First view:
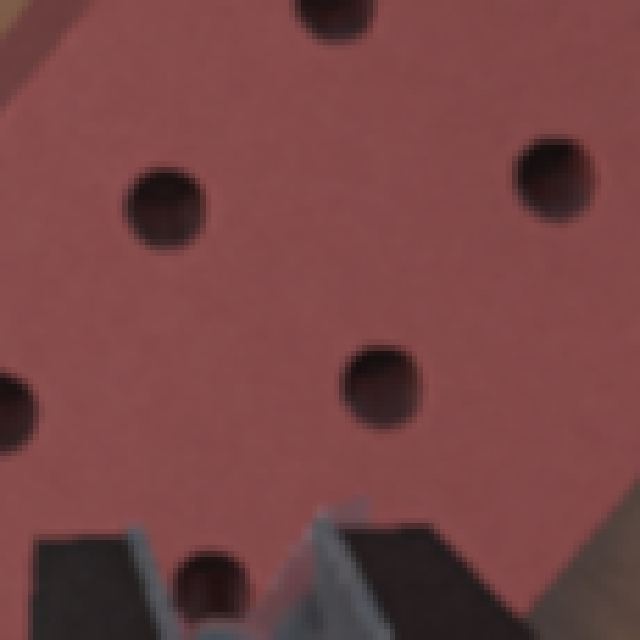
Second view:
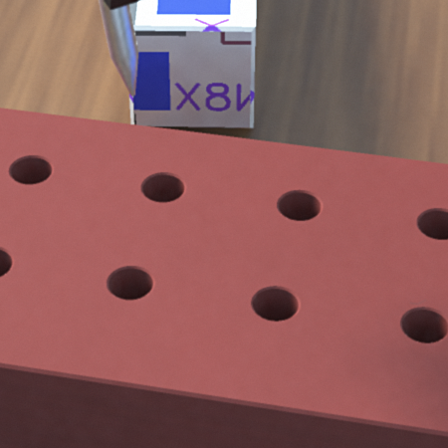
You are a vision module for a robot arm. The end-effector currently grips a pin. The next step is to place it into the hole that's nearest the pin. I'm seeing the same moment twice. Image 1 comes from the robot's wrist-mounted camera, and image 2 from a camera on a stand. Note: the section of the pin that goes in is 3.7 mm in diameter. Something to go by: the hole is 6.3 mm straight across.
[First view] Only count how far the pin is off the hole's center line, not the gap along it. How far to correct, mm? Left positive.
-3.8 mm
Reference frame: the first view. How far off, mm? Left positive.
3.8 mm
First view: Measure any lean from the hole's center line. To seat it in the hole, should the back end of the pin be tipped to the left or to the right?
right
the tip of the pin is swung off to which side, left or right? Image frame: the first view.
right
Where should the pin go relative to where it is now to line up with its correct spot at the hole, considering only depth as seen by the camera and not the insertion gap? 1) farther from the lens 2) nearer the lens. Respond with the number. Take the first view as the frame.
1
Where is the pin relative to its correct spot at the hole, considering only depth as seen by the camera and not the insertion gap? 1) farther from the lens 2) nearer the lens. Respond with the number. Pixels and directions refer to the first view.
2
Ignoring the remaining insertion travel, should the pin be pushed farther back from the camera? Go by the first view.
Yes.
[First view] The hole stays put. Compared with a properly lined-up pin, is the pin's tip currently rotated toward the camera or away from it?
The tip is rotated 8° away from the camera.
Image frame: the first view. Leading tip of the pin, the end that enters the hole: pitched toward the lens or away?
Away
